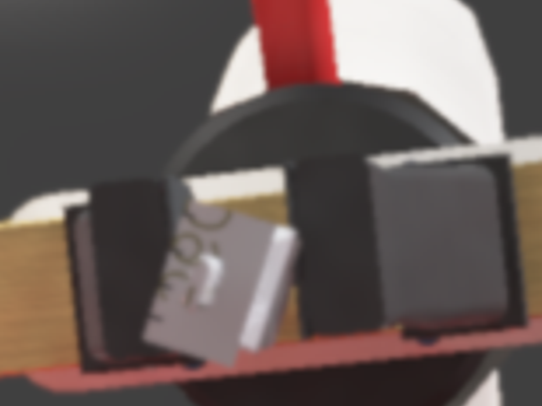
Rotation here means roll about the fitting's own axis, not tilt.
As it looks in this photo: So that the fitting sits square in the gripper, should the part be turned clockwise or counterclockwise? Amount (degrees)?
Counterclockwise, 24°
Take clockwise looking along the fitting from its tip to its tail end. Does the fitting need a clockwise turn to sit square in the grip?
No
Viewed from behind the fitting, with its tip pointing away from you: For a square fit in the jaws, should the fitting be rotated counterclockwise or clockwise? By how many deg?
Clockwise, 24°
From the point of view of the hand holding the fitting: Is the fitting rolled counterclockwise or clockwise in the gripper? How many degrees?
Counterclockwise, 24°
